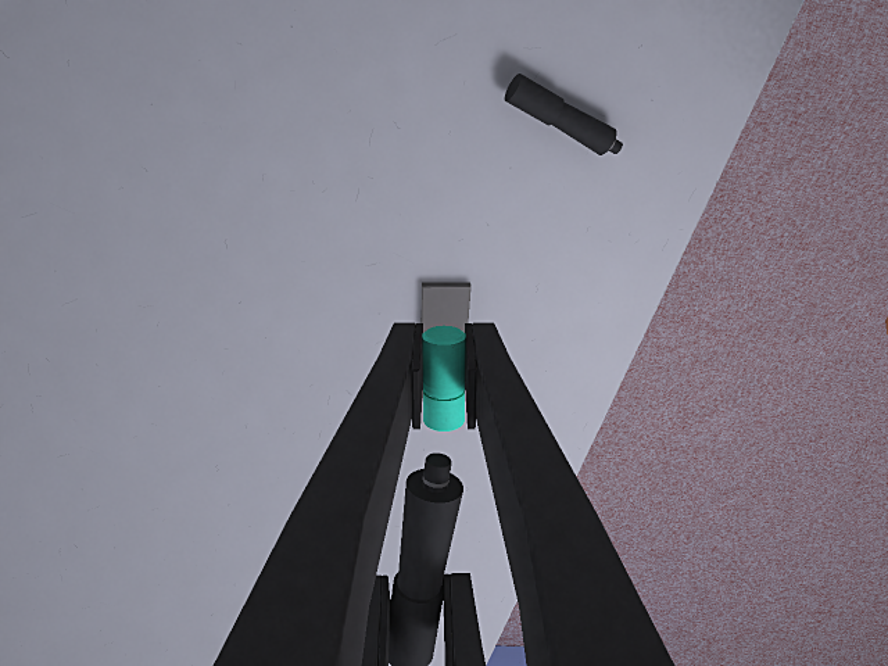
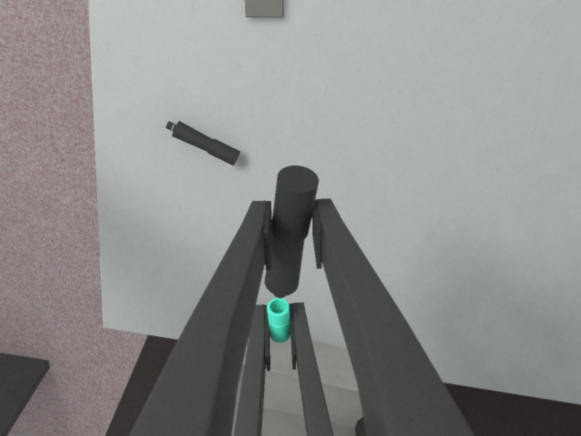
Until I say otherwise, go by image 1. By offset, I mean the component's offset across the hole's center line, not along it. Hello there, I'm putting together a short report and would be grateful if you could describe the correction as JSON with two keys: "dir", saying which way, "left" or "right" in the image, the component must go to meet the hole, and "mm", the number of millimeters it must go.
{"dir": "right", "mm": 1.3}

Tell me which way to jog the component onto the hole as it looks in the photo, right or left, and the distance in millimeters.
Right, 1.3 millimeters

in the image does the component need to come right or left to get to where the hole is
right

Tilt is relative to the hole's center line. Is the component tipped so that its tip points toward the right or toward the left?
Its tip points toward the right.

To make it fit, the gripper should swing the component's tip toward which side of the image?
Left
